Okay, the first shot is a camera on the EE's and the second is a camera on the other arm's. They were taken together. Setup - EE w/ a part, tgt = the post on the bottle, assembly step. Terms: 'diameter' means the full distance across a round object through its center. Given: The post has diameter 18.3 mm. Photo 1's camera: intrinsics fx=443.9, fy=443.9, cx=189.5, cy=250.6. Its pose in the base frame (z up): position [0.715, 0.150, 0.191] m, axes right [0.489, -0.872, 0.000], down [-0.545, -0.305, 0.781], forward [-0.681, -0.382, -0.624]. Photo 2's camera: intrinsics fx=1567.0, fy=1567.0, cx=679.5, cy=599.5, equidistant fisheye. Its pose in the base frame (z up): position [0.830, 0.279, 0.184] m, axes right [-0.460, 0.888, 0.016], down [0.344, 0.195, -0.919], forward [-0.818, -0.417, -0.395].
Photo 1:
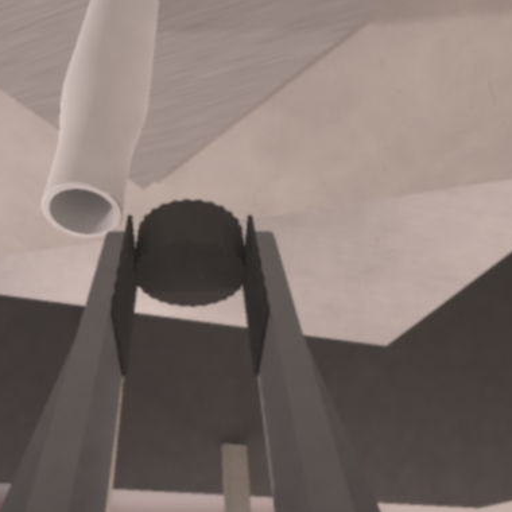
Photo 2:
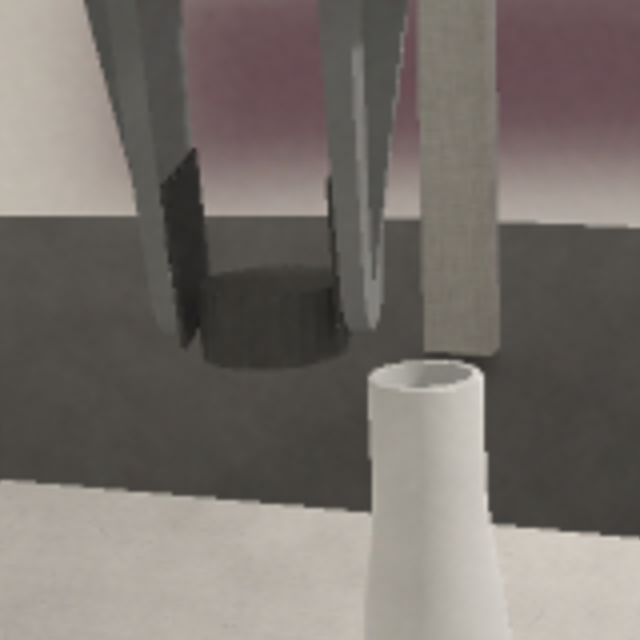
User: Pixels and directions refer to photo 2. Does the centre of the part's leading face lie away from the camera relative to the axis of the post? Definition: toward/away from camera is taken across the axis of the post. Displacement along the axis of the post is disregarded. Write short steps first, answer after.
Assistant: Photo 2: leading end at (277, 350), post at (424, 374)
Photo 1: leading end at (190, 236), post at (82, 212)
Let g be the gap along the axis, d the offset away from photo 2's camera, and s the offset to the right in photo 2
s ≈ -23.4 mm
In photo 2 it looks 5.0 mm out along the axis: 0.97 g + 0.26 d + 0.01 s = 5.0
In photo 1 it looks 24.9 mm across the axis (right is positive): 0.48 d - 0.88 s = 24.9
Solving: g = 3.0 mm, d = 9.0 mm
=> yes
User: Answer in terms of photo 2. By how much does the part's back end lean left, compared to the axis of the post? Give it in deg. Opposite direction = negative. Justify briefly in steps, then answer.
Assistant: Leading end at (277, 350)
10 mm back along its center line: (273, 289)
If it were straight, that would be at (273, 289)
The difference has a component of 0.4 px right
At about 6.23 px/mm, that's 0.4 / 6.23 = 0.1 mm
Its back end leans asin(0.1 / 10) = 1° that way, so its leading end points left
=> -1
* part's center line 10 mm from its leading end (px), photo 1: (189, 271)
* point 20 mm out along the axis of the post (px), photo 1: (67, 285)
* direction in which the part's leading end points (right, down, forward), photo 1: [0.01, -0.78, 0.63]
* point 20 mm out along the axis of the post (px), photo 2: (421, 249)
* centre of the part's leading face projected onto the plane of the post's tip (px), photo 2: (278, 368)
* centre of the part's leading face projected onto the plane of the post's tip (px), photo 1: (190, 226)
